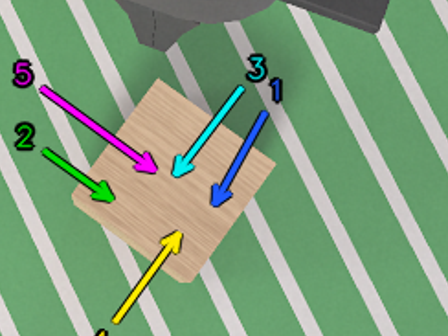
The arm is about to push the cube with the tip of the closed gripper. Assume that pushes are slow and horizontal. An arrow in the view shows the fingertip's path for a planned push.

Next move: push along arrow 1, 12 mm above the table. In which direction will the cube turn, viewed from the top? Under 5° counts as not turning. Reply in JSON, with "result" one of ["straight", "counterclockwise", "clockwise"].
{"result": "clockwise"}
